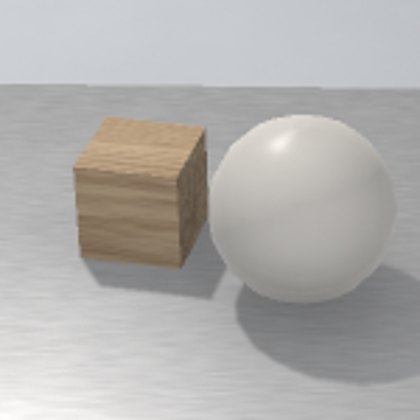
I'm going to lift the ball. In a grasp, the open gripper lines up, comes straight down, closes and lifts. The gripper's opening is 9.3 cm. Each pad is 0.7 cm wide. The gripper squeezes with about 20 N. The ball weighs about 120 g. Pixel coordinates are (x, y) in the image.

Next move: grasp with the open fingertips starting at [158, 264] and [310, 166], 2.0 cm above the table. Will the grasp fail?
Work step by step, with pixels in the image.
Way in: clear.
The fingers overlap it by 3.3 cm from their tips.
They meet a corner or a slope.
That's too steep for friction to hold.
Answer: Yes
